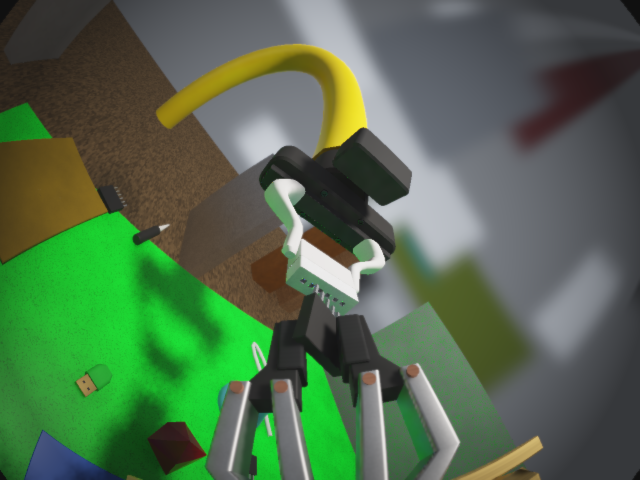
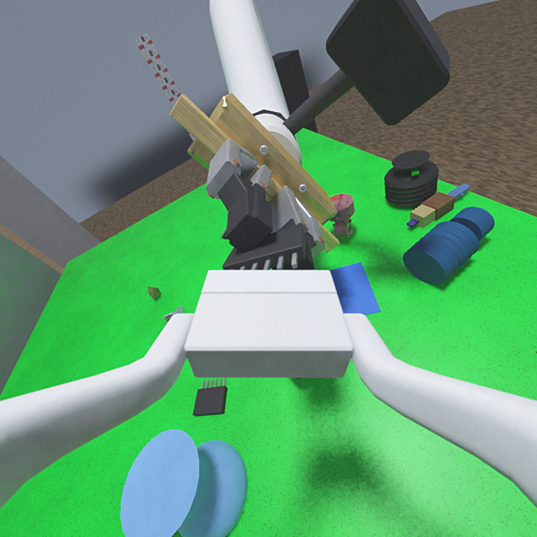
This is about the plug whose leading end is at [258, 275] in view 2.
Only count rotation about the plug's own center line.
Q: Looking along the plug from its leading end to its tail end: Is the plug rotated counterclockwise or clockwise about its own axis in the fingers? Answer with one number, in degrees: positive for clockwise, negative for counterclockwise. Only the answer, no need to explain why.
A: +28
